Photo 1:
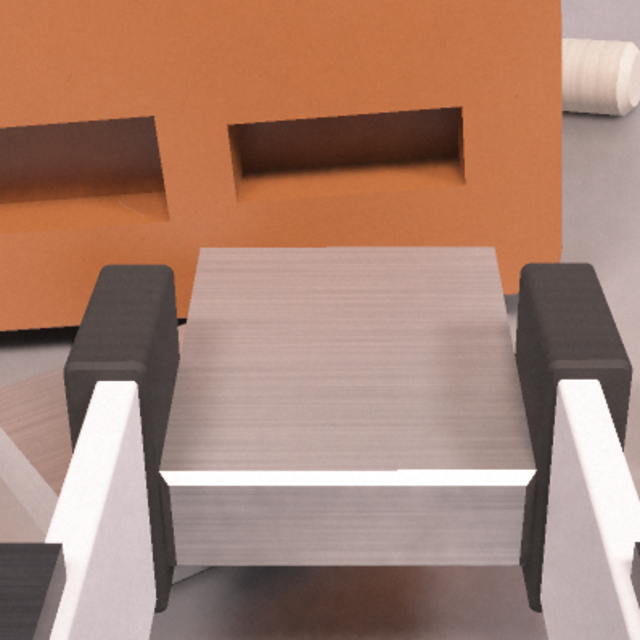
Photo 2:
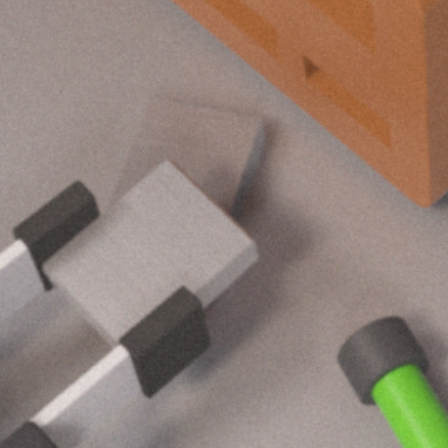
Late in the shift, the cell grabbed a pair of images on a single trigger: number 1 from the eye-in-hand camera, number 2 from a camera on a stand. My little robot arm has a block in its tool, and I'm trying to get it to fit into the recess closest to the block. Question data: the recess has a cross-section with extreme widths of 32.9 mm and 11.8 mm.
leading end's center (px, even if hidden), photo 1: (347, 285)
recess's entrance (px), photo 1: (347, 155)
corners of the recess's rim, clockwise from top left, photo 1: (227, 124), (462, 106), (465, 185), (236, 202)
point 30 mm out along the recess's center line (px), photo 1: (347, 241)
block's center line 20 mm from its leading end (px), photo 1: (347, 389)
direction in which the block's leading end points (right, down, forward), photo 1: [0.01, -0.55, 0.84]
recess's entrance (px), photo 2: (346, 101)
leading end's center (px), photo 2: (215, 206)
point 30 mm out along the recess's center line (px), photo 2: (260, 172)
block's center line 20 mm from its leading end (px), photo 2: (153, 260)
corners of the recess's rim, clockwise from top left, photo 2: (302, 53), (389, 125), (391, 150), (306, 79)
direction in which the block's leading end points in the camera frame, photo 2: [0.69, -0.62, 0.37]
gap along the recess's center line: 44.9 mm
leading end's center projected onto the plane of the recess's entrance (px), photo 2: (346, 99)
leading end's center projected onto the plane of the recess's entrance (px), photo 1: (346, 146)
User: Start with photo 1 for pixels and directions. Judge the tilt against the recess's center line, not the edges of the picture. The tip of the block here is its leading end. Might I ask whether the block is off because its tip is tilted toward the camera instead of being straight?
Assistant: Yes
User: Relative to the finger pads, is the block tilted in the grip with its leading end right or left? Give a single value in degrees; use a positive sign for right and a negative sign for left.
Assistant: 0
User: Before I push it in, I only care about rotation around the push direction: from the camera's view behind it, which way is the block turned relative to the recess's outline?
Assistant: Clockwise
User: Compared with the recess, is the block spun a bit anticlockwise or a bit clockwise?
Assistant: clockwise
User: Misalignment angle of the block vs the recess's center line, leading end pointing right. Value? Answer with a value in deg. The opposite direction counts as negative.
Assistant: 0
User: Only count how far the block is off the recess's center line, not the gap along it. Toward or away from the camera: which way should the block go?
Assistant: Away from the camera
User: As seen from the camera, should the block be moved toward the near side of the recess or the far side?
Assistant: far
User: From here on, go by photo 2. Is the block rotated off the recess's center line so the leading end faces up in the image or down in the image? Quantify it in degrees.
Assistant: 2° up
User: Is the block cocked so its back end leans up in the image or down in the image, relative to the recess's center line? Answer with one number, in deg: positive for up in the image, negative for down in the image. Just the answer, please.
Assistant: -2
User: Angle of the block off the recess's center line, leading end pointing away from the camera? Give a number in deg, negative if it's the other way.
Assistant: -5
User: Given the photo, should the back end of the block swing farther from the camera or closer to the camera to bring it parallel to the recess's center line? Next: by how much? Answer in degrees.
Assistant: 5° closer
